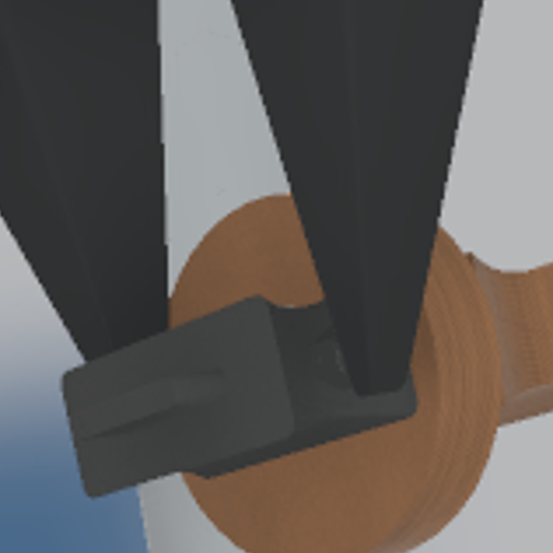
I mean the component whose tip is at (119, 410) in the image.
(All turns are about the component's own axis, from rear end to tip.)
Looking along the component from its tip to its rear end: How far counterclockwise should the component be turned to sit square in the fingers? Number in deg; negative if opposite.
-5
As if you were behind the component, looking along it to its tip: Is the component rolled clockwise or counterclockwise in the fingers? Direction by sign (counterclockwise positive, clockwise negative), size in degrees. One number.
-5
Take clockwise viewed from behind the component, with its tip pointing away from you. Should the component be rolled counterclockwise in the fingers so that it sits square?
Yes
